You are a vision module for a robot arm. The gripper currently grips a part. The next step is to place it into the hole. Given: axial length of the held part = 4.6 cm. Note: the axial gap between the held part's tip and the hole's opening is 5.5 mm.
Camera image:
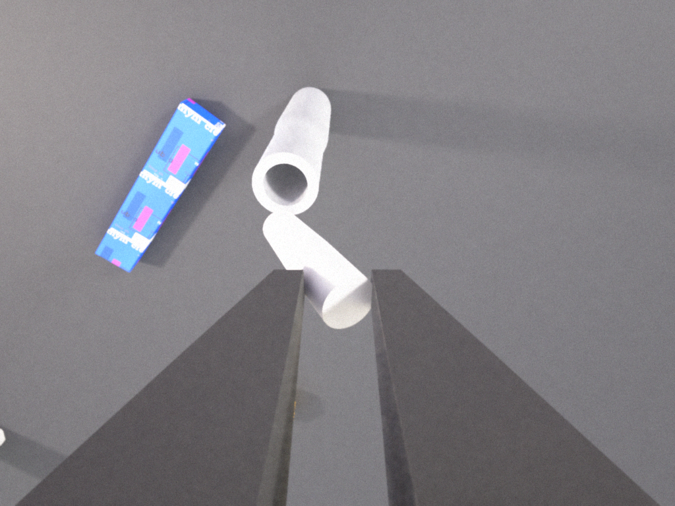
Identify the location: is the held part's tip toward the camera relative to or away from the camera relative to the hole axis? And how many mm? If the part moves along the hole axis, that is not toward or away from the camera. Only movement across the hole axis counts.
Away, 12 mm
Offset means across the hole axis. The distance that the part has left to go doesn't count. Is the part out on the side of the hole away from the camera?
Yes
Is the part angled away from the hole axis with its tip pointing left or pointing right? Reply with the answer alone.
Left
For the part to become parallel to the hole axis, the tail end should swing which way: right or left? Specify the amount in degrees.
Left, 28°
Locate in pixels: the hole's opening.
[285, 185]
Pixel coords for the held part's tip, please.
[280, 226]
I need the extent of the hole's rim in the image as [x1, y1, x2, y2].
[262, 163, 307, 206]
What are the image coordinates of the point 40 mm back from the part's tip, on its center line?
[338, 291]
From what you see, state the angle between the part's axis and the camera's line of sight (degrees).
33°
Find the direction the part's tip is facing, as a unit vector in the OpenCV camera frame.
[-0.48, -0.46, 0.75]
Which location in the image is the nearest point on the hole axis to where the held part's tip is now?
[283, 191]
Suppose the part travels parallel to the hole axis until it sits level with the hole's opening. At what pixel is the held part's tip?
[282, 219]
